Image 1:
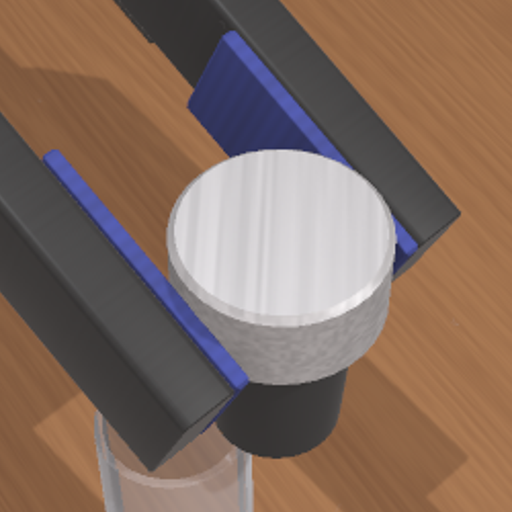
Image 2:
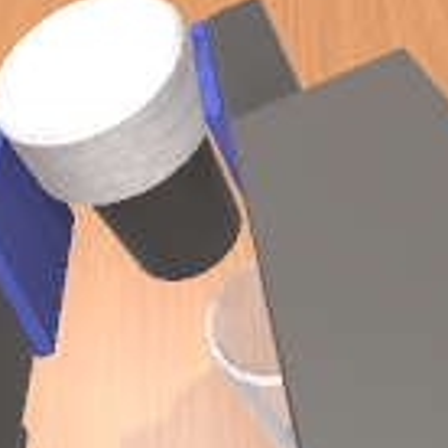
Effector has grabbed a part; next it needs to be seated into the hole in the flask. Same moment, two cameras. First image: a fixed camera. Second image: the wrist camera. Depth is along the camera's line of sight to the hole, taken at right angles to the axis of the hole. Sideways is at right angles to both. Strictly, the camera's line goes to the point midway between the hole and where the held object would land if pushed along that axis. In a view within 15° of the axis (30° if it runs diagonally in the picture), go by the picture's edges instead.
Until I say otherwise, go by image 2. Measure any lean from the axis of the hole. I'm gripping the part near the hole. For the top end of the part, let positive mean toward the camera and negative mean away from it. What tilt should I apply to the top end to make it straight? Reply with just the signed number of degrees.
2
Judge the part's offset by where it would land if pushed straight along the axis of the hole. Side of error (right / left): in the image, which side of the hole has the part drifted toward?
Left
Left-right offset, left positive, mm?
5.6 mm
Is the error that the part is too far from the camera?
Yes
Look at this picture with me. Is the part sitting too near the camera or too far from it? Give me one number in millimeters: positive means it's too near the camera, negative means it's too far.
-15.9 mm
